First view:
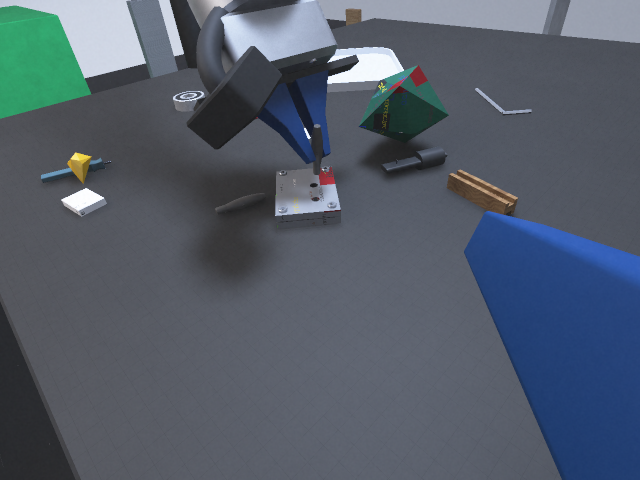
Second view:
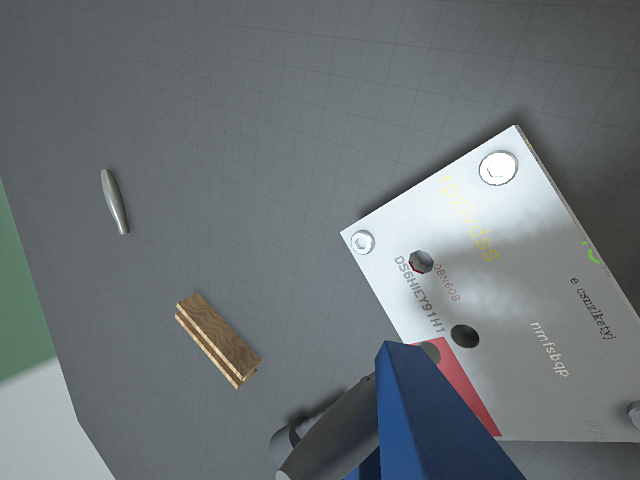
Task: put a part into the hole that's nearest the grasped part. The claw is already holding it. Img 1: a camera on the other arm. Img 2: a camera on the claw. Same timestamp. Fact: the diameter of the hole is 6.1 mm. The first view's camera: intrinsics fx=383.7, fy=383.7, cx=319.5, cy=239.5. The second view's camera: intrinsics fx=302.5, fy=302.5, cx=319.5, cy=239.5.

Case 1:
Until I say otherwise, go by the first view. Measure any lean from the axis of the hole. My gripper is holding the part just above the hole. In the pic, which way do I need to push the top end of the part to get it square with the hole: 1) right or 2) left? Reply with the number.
2
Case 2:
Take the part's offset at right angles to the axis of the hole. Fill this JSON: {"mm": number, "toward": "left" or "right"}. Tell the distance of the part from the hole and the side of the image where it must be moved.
{"mm": 2.9, "toward": "left"}
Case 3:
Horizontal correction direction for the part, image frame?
left
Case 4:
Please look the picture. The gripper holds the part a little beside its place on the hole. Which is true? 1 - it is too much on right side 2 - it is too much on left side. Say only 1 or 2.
1
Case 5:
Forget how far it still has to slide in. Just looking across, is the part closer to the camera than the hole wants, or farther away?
closer
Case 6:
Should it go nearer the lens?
No
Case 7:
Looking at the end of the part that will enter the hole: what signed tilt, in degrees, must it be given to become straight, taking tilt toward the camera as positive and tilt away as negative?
10°
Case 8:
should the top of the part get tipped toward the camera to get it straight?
no
